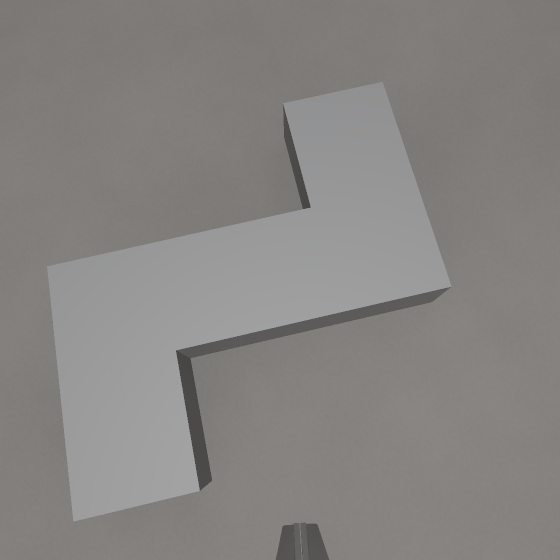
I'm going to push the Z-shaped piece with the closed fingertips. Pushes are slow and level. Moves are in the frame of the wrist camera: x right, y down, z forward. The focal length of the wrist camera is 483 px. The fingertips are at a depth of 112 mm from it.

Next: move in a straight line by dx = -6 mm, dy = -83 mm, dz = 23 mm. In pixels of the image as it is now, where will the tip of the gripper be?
(274, 191)

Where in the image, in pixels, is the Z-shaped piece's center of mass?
(248, 285)

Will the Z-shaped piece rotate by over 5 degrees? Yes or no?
Yes
